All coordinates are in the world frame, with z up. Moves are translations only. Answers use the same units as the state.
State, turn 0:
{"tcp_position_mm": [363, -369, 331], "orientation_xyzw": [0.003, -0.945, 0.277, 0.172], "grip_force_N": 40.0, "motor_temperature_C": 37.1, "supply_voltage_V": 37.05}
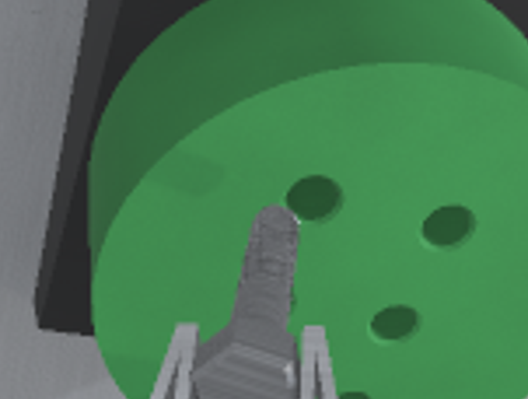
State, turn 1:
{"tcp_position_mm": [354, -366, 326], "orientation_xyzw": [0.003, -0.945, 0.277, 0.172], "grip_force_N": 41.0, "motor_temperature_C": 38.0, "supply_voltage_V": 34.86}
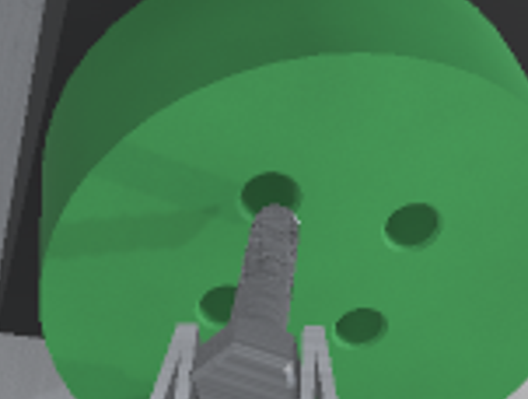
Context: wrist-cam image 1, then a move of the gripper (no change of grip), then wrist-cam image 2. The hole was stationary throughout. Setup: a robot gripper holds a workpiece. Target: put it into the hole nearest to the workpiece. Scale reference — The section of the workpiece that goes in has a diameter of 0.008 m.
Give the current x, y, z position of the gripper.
[354, -366, 326]
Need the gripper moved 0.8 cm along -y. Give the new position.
[354, -374, 326]
